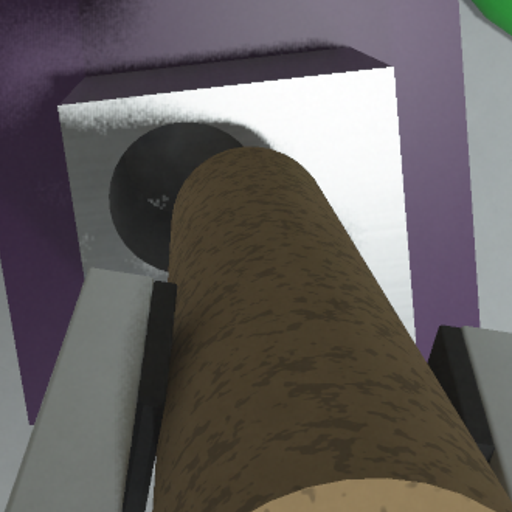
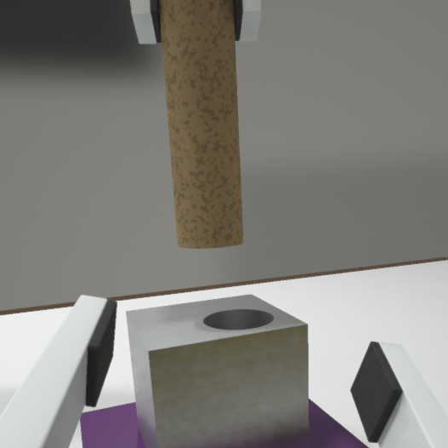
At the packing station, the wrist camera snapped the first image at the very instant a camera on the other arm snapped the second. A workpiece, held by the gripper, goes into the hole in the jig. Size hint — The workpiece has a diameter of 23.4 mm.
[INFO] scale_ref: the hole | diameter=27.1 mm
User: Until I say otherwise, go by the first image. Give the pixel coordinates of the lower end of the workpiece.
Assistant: (250, 224)
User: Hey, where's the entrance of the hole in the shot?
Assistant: (187, 199)
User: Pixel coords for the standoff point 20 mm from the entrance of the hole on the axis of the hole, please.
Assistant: (187, 224)
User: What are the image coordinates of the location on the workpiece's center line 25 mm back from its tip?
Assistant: (260, 266)
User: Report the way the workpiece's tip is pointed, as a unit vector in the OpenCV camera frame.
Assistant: [-0.08, -0.24, 0.97]
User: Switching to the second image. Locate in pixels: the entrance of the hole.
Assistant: (238, 318)
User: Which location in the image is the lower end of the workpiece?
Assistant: (210, 243)
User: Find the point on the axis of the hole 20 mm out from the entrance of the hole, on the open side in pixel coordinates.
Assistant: (236, 267)
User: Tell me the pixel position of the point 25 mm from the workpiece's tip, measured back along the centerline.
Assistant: (206, 170)
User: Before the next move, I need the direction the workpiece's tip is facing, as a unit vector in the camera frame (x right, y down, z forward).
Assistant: [0.04, 0.97, 0.25]
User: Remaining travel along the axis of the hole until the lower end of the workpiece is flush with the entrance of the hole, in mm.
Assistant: 30 mm
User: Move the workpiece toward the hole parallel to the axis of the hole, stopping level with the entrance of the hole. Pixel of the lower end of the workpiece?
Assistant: (215, 323)
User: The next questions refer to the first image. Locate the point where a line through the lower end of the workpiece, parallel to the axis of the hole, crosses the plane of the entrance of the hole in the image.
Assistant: (241, 187)
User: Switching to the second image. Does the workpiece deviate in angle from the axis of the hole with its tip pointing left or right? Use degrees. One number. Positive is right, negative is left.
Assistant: 0
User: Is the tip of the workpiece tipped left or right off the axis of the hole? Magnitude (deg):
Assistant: 0 degrees
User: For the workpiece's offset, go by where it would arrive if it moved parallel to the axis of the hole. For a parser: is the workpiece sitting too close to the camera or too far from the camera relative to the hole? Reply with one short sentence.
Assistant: It is too close to the camera.
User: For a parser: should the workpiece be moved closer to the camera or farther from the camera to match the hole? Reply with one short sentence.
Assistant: It should be moved farther from the camera.
